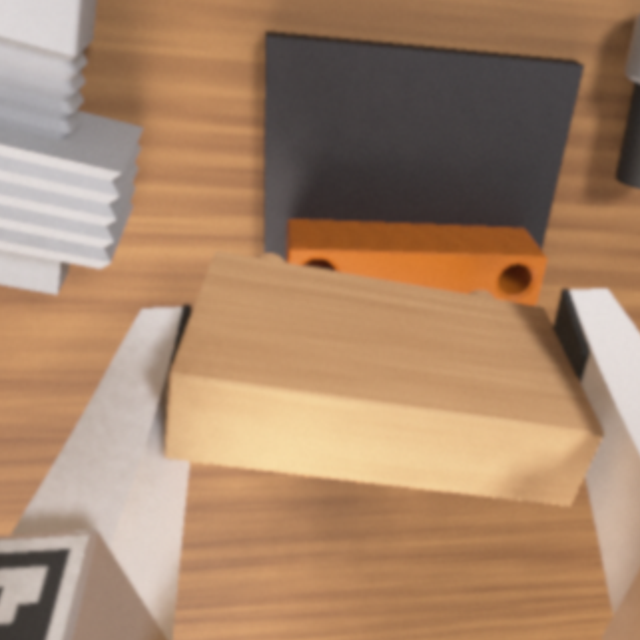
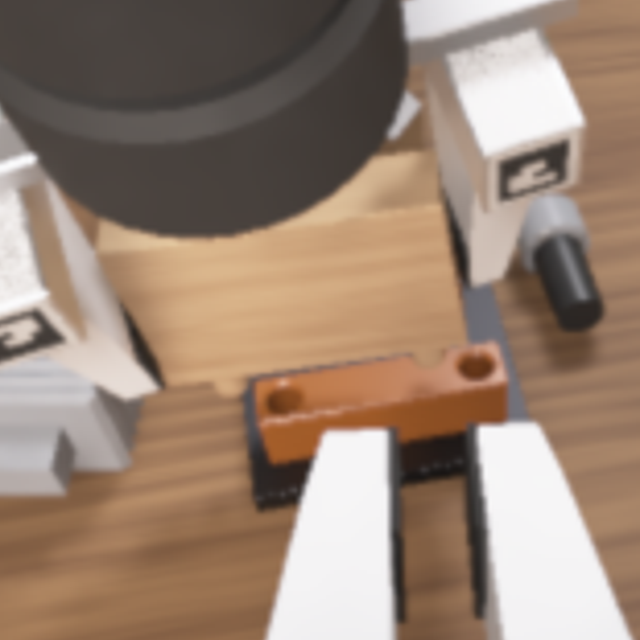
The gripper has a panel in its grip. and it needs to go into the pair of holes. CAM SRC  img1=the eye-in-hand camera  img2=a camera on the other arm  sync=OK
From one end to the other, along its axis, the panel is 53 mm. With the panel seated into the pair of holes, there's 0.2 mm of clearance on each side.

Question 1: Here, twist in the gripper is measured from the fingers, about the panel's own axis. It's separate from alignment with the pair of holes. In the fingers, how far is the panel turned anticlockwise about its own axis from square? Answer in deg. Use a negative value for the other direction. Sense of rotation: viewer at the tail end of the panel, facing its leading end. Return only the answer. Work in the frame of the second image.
-13
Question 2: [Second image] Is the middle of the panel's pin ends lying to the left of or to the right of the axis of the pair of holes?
Left
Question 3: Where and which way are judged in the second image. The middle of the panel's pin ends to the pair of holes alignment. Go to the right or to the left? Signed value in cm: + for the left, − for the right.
-1.09
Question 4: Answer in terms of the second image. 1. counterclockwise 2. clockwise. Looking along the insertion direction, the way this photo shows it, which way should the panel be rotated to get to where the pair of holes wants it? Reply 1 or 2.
1
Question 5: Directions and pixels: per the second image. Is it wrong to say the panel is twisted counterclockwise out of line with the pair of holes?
Yes
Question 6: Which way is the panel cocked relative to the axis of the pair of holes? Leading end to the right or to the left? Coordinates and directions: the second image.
Right
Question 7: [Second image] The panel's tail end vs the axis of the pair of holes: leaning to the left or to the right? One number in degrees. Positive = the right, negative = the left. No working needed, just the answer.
-6
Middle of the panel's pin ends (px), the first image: (376, 287)
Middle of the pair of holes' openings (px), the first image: (420, 279)
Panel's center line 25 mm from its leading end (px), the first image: (381, 349)
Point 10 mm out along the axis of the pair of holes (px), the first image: (428, 300)
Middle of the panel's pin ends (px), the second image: (331, 371)
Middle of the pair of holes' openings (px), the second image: (380, 381)
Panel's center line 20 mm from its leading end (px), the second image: (309, 314)
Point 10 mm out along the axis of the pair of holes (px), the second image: (376, 354)
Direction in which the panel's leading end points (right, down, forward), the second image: [0.11, 0.52, 0.85]
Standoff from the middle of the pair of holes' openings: 0.57 cm
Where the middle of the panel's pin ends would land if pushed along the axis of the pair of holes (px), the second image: (334, 386)
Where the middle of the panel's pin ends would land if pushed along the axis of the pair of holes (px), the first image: (373, 275)
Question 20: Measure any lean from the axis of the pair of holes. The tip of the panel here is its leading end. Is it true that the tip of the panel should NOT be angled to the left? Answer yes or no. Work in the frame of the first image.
no
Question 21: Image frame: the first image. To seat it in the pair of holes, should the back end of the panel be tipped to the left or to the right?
right
